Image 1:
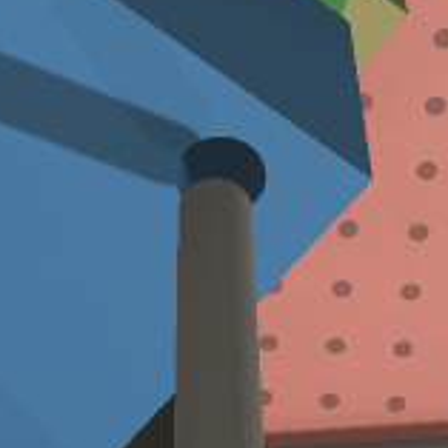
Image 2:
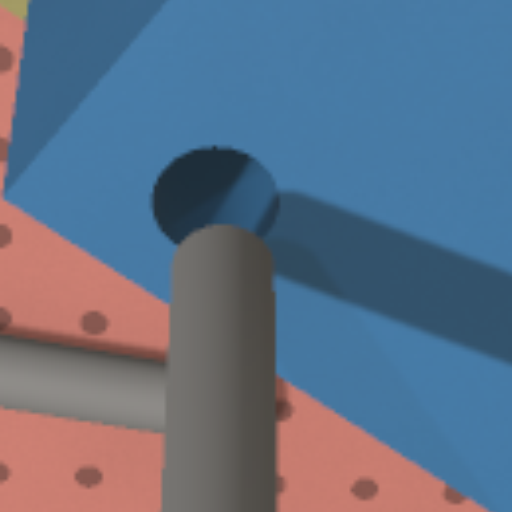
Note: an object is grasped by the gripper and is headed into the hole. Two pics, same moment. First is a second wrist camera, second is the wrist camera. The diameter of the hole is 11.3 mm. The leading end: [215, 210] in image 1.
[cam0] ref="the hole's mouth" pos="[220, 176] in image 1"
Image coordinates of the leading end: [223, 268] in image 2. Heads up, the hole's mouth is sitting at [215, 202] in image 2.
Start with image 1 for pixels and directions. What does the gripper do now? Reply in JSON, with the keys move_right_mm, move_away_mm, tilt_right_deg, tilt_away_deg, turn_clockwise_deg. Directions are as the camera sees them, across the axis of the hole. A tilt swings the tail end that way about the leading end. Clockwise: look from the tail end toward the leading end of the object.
{"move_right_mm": 0.6, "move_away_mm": 0.8, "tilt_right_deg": -1, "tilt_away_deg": 0, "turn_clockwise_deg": 0}
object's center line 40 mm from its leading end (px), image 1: [218, 408]
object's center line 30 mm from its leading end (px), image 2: [219, 480]
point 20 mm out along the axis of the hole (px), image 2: [215, 327]
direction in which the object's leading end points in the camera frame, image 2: [0.01, -0.58, 0.82]
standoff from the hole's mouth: 9.7 mm
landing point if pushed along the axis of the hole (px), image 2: [222, 210]
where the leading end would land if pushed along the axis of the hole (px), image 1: [215, 171]
